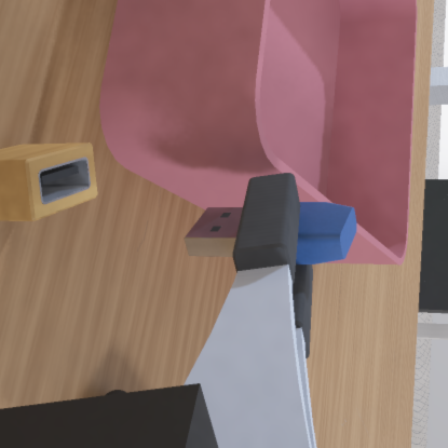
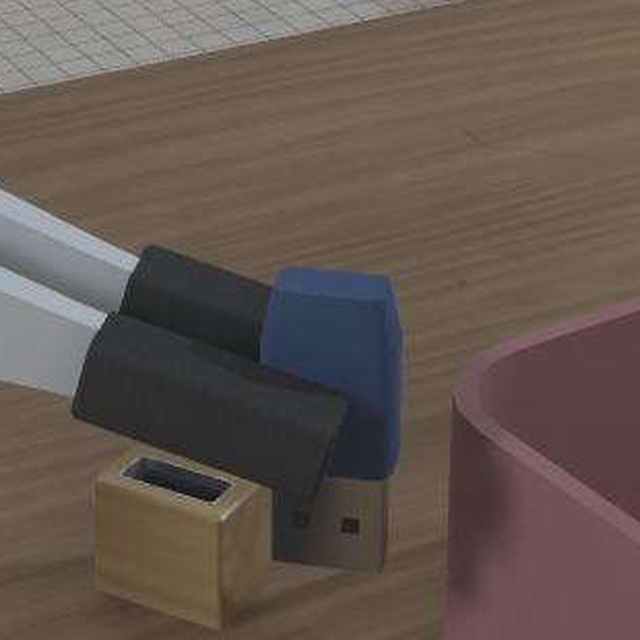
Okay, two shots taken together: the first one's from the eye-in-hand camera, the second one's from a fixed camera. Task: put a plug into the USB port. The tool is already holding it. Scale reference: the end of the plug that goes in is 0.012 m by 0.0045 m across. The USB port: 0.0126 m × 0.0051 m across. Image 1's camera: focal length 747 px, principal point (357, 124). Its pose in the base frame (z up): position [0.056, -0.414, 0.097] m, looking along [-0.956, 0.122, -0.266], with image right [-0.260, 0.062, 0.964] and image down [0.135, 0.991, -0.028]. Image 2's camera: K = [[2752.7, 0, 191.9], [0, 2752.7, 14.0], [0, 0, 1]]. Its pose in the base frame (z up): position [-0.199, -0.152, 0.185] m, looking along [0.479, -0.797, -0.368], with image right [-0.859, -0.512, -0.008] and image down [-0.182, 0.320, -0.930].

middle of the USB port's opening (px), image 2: (177, 479)
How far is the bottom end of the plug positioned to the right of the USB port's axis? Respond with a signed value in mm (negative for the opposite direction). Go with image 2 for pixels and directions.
17.0
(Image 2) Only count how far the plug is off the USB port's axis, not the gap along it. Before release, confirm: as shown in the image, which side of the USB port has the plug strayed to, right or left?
Right
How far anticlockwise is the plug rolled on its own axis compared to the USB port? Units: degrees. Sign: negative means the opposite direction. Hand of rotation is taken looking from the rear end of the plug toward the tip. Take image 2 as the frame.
17.2
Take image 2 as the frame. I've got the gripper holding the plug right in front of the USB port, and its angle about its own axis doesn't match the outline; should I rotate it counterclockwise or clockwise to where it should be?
Rotate it 17.2° clockwise.
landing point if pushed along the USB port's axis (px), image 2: (328, 623)
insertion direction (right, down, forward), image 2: [0.01, 0.93, 0.37]
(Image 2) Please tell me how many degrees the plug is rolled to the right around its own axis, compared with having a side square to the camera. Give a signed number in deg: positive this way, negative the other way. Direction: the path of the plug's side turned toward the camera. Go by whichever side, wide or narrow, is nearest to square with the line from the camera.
-10.6
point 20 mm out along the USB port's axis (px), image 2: (175, 328)
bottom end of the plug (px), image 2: (329, 557)
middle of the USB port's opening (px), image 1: (65, 179)
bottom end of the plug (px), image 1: (197, 230)
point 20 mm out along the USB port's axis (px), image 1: (170, 178)
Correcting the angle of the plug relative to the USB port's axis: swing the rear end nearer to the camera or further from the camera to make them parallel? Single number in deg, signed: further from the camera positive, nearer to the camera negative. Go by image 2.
0.0
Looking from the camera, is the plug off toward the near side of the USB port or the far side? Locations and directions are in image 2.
Near side
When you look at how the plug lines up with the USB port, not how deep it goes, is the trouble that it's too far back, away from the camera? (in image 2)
No
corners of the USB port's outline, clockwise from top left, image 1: (39, 172), (86, 158), (89, 186), (42, 202)
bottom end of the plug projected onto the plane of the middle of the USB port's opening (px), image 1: (162, 230)
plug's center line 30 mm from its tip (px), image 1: (335, 232)
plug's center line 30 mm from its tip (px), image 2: (332, 306)
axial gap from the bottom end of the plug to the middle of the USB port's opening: 8.2 mm
